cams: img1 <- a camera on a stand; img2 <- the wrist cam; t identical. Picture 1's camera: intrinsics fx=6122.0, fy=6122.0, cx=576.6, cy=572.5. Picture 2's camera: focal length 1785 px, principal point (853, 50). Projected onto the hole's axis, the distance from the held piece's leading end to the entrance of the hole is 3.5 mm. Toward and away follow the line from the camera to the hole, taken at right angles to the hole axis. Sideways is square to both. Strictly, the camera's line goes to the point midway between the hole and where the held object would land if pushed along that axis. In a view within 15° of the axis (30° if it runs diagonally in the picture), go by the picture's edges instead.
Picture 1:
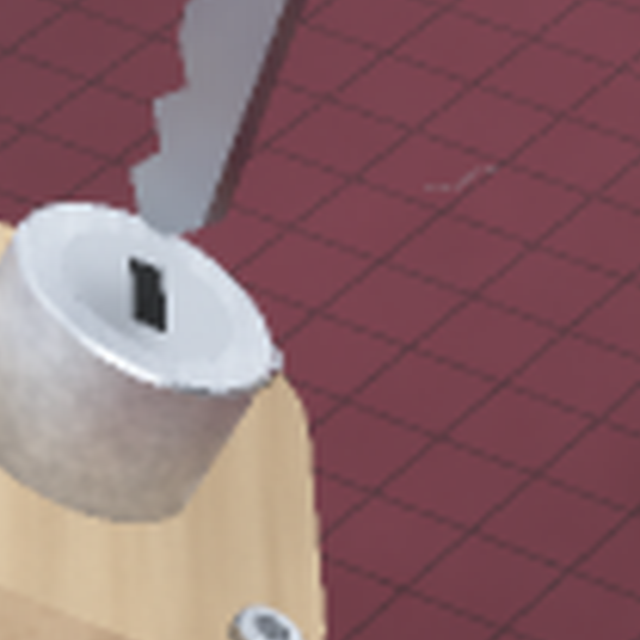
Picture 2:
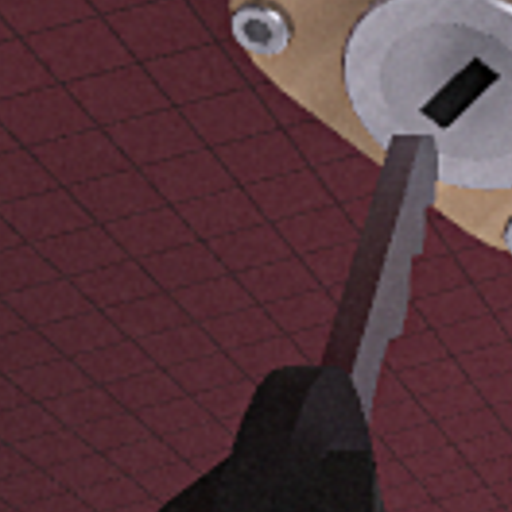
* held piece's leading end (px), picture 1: (163, 225)
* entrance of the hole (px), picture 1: (147, 295)
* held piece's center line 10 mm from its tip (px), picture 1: (203, 115)
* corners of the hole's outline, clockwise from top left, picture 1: (129, 256), (163, 270), (166, 335), (132, 320)
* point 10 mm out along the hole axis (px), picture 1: (211, 192)
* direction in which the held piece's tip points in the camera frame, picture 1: [-0.33, 0.77, 0.55]
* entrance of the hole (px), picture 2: (459, 93)
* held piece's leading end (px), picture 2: (421, 146)
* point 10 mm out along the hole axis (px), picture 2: (418, 161)
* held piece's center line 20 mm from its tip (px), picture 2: (371, 321)
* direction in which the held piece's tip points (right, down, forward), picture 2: [0.01, -0.63, 0.78]
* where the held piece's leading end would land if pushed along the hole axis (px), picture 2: (436, 123)
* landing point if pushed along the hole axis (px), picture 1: (140, 261)
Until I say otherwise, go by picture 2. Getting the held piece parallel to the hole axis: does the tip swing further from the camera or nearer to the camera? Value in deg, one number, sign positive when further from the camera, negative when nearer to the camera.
+1.3
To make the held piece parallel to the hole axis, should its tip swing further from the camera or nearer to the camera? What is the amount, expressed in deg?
1.3° further
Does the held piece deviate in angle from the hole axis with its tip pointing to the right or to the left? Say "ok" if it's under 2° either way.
left
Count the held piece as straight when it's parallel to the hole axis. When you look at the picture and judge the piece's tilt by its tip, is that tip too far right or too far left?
The tip is too far left.
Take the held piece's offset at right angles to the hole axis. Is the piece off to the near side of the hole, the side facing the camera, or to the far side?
far
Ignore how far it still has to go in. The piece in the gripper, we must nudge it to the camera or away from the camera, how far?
To the camera, 4.2 mm.
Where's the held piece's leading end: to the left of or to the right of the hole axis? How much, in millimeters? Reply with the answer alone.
0.4 mm left
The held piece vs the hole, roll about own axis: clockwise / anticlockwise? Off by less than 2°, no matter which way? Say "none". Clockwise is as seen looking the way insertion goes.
anticlockwise
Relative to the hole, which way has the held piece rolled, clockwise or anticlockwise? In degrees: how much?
42.4° anticlockwise
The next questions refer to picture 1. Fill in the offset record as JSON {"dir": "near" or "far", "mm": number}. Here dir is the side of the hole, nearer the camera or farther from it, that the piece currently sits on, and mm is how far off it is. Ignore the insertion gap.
{"dir": "far", "mm": 3.9}
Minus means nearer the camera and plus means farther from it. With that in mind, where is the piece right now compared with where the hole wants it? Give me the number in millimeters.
+3.9 mm
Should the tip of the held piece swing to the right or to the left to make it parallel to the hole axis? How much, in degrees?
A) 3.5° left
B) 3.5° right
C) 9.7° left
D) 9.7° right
C
